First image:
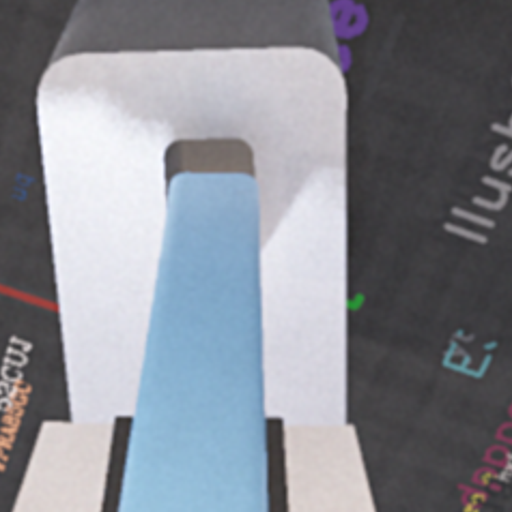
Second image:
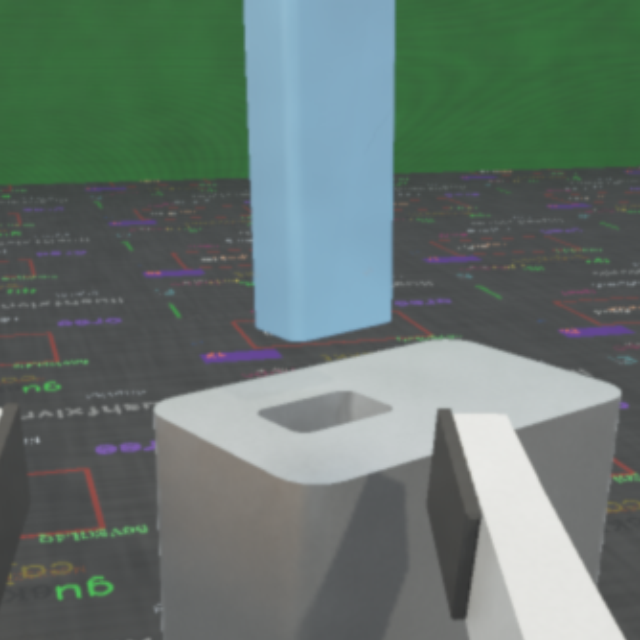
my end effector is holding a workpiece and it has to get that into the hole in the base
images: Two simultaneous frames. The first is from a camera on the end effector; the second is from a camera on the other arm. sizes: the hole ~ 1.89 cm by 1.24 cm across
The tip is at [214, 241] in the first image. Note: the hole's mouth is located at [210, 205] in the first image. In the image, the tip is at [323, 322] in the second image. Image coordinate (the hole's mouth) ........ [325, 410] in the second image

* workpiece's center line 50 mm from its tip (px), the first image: [204, 408]
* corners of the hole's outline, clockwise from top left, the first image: [161, 139], [253, 137], [257, 268], [169, 270]
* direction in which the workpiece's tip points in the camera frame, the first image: [-0.01, -0.49, 0.87]
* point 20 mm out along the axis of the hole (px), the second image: [328, 278]
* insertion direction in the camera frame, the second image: [-0.01, 0.93, 0.37]
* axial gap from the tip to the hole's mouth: 13.3 mm
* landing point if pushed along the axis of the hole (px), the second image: [321, 409]
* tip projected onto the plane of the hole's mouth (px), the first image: [216, 205]
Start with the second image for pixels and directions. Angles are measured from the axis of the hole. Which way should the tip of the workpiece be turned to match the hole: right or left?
Left
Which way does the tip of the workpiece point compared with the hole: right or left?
Right
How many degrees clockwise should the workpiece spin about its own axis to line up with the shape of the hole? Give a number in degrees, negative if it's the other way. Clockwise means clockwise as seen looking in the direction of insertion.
-3
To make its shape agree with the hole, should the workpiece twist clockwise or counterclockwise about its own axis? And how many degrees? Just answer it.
counterclockwise, 3°
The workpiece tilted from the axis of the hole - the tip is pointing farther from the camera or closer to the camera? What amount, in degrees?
farther, 1°
